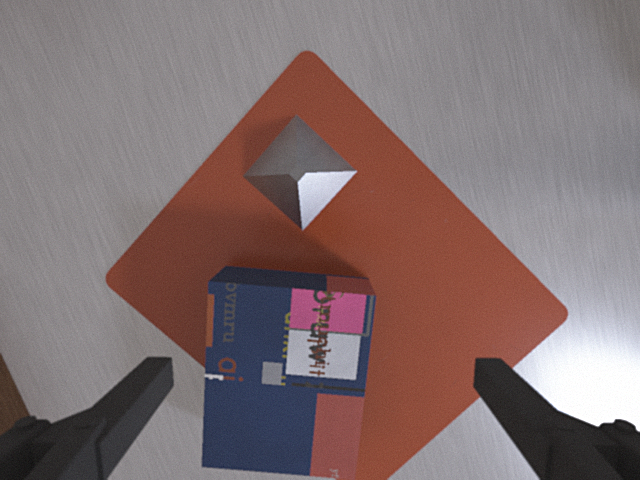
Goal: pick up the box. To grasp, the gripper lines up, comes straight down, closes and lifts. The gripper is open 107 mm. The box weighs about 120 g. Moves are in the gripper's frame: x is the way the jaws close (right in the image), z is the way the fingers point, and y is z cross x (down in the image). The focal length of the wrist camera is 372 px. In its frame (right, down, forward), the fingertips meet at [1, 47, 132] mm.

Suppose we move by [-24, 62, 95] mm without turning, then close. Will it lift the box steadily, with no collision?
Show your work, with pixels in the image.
Open fingertips: [201, 385] and [369, 386]
Their height above the table: 34 mm
Way in: clear.
The fingers overlap it by 6 mm from their tips.
Width at the pads: 100 mm
Once gripped, the pads press on it about 5° from head-on.
Weight: about 120 g
Center of mass: [287, 369], 3 mm horizontally from the middle of where it's gripped
The pads can hold that.
Answer: Yes.

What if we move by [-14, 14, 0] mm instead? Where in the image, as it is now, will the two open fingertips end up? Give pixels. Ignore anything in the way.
[137, 406] and [432, 407]
